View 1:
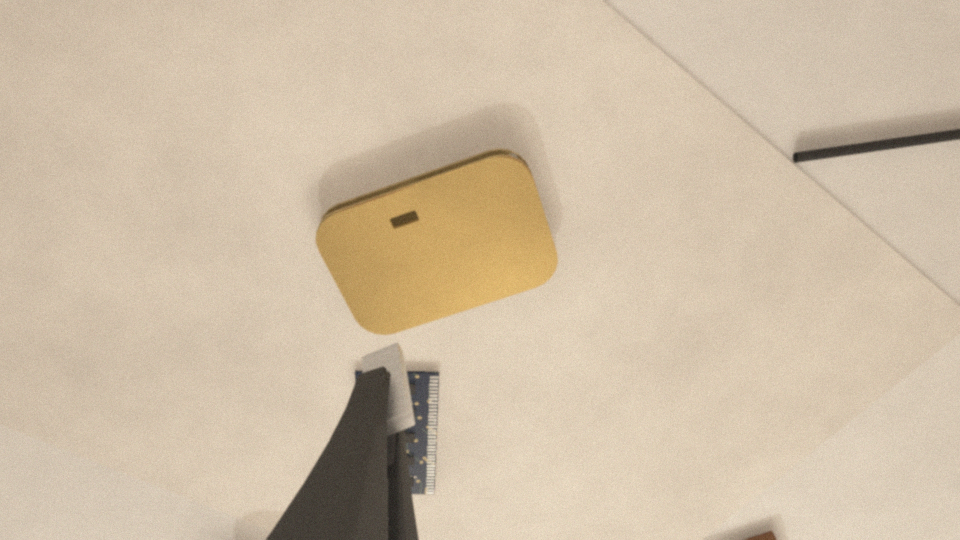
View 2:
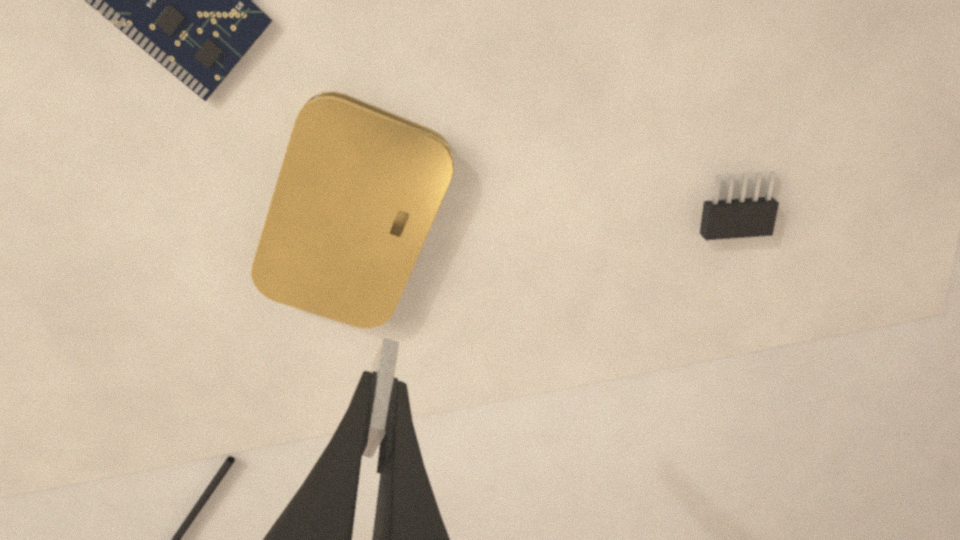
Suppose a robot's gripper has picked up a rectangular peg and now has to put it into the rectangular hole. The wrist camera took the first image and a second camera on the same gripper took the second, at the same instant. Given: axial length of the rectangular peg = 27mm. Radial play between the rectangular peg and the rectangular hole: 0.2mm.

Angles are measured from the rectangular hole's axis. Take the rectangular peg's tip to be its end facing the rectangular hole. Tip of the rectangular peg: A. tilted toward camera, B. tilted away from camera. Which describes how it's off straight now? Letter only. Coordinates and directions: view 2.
A
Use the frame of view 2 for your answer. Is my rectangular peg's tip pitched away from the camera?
No.
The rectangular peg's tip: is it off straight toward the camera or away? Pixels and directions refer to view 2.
Toward, by 8°.
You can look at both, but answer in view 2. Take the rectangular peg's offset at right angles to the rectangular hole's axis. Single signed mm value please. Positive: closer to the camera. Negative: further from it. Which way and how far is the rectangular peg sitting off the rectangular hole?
1.7
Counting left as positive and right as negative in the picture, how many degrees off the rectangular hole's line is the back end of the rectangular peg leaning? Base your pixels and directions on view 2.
2°
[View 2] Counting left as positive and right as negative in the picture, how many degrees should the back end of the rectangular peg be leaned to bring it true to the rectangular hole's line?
-2°
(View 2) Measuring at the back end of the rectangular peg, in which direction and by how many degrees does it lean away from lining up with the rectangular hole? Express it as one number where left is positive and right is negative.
+2°
